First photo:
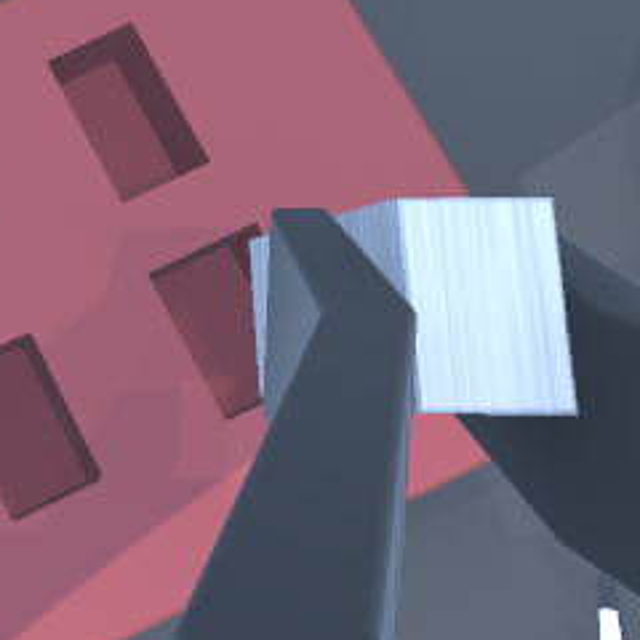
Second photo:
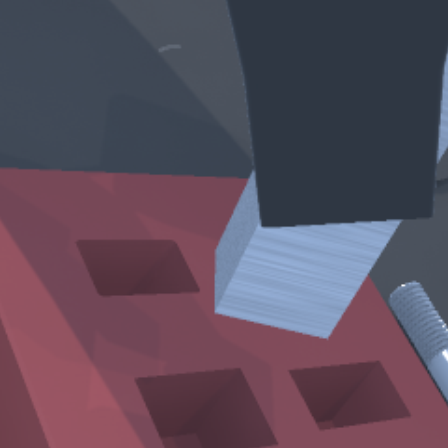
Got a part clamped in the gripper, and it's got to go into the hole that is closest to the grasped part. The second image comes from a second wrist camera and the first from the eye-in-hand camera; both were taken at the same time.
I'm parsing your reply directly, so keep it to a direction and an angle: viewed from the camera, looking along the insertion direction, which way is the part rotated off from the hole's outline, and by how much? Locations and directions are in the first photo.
clockwise 25°
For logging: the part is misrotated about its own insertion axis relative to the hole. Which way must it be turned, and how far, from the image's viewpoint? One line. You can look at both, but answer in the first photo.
counterclockwise 25 degrees
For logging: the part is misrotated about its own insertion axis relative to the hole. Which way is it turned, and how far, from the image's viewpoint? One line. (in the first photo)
clockwise 25 degrees
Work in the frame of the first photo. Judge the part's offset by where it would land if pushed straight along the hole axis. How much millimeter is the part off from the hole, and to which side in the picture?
1 mm to the right
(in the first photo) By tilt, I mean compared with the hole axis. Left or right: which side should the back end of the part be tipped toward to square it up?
Left
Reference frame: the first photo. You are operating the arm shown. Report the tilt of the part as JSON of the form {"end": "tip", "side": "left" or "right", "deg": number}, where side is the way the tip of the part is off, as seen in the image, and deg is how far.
{"end": "tip", "side": "left", "deg": 2}
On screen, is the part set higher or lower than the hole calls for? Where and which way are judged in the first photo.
lower
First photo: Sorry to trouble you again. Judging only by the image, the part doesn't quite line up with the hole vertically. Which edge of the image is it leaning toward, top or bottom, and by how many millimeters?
Bottom, 3 mm
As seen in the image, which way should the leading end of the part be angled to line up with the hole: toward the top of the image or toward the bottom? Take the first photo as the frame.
bottom
